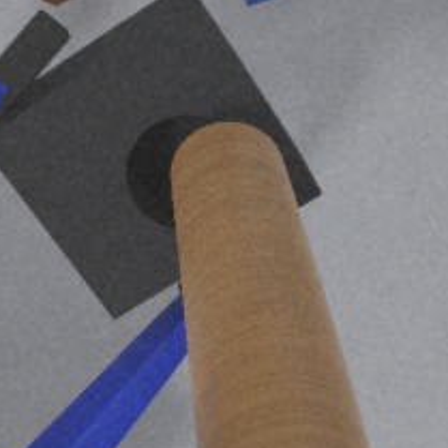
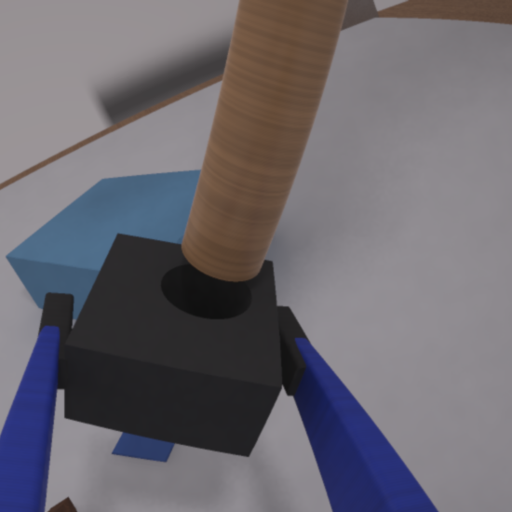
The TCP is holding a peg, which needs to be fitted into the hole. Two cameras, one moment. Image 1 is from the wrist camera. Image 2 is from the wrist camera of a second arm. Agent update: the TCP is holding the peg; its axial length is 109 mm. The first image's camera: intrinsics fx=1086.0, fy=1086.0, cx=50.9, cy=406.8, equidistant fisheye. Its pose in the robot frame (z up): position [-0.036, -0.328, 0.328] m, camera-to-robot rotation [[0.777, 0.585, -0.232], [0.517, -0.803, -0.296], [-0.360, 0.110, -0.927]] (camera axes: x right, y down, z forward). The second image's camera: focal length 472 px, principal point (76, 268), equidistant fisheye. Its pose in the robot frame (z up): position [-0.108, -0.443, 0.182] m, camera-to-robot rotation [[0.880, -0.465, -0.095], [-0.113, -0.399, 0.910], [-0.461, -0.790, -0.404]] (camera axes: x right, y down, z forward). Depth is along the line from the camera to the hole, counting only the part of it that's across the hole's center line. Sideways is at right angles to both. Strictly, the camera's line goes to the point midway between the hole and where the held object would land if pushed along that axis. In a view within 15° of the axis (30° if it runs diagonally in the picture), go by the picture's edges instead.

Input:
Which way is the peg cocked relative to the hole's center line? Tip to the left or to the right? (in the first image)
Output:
right
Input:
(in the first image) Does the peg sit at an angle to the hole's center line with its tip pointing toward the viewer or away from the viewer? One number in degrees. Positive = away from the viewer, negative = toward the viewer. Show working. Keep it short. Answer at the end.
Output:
If it were straight, the peg would be seen about 19° from end-on
It's seen about 25° from end-on
Its back end leans 25 - 19 = 6° away from the viewer, so its tip points toward the viewer
=> -6
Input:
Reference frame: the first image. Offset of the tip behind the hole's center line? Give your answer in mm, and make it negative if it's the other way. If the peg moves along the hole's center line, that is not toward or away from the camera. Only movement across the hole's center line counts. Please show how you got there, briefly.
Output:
The first image: tip at (227, 174), hole at (186, 173)
The second image: tip at (221, 253), hole at (206, 289)
Let g be the gap along the axis, d the offset away from the first image's camera, and s the offset to the right in the first image
s ≈ 7.9 mm
In the first image it looks 1.8 mm out along the axis: 0.32 g + 0.95 d - 0.05 s = 1.8
In the second image it looks 10.2 mm out along the axis: 0.83 g - 0.14 d + 0.55 s = 10.2
Solving: g = 7.0 mm, d = -0.1 mm
=> -0.1
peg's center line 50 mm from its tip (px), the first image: (255, 308)
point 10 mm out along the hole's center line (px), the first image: (190, 189)
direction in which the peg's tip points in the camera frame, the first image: [0.05, -0.60, 0.80]
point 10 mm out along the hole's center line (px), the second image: (213, 257)
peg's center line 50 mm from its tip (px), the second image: (275, 73)
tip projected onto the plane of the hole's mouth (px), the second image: (217, 275)
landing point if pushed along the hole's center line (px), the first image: (224, 163)
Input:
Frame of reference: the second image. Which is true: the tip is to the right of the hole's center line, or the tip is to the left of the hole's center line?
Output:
right
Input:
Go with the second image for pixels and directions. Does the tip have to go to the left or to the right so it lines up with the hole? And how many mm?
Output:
left, 1.9 mm
